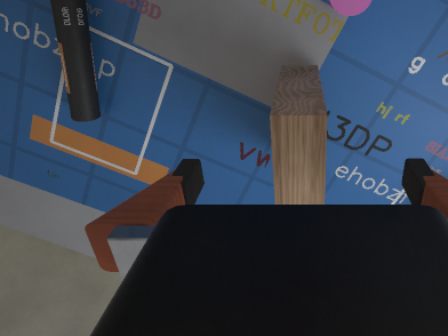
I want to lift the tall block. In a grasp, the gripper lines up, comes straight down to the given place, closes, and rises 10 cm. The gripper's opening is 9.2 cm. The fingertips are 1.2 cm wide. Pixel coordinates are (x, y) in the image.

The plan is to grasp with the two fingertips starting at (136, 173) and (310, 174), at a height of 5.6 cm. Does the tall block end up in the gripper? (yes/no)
no
